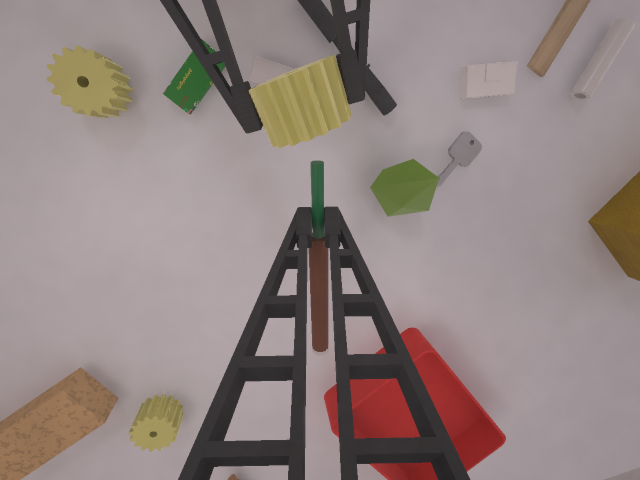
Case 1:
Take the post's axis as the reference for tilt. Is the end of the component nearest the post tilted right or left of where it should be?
right
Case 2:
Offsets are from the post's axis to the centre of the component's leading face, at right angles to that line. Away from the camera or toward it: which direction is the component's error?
Away from the camera.
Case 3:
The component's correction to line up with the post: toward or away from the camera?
Toward
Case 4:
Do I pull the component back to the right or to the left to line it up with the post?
right
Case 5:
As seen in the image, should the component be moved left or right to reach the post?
Right
